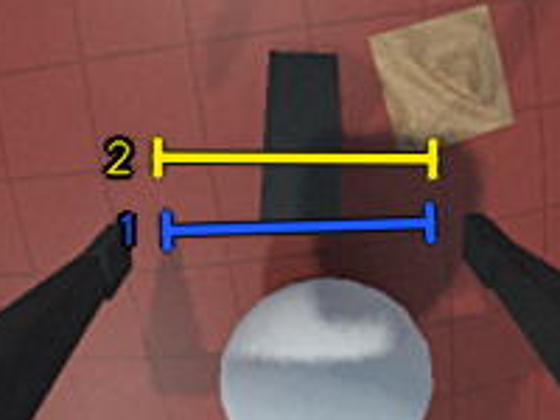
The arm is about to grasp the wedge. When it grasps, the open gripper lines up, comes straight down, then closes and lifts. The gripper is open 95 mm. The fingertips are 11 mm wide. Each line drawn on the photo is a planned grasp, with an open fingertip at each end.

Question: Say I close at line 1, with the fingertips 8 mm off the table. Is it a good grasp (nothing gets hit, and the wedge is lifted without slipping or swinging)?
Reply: No.
